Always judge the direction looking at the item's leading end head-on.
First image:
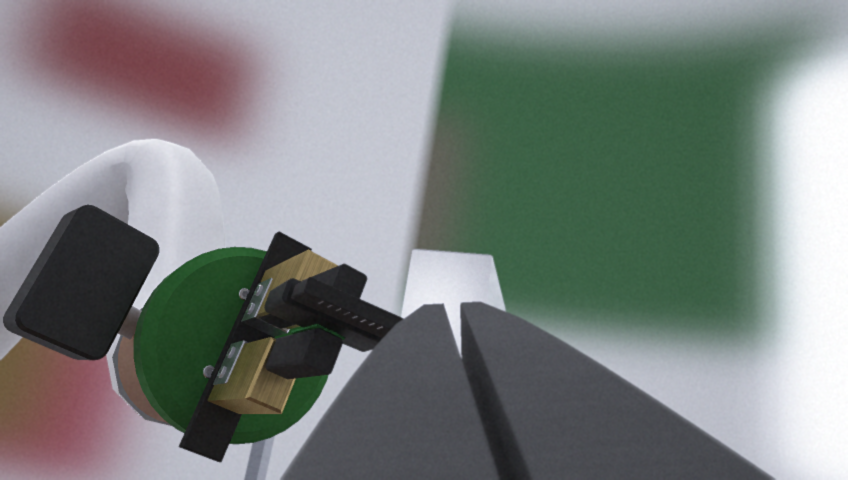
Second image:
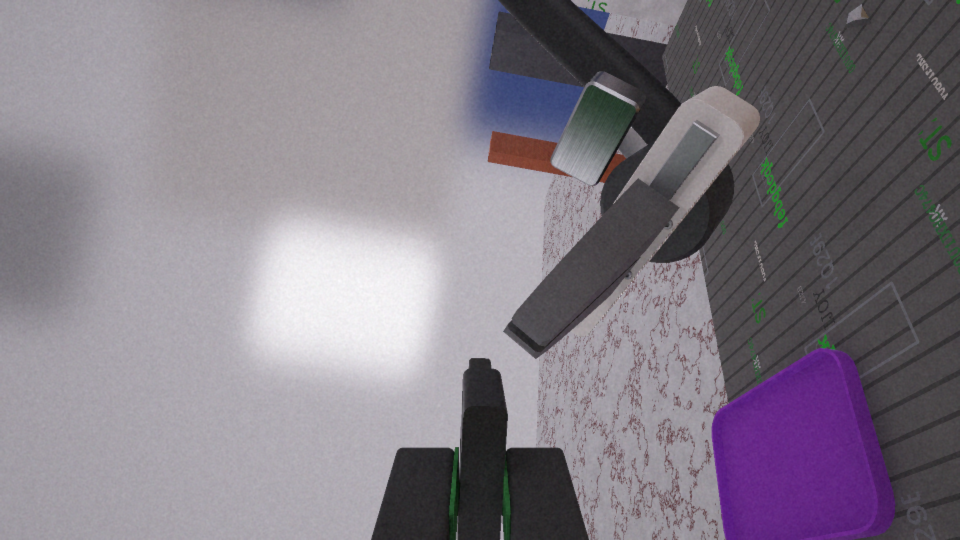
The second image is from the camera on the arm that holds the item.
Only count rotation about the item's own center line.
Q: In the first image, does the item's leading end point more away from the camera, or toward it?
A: Toward

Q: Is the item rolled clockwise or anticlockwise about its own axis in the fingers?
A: Anticlockwise
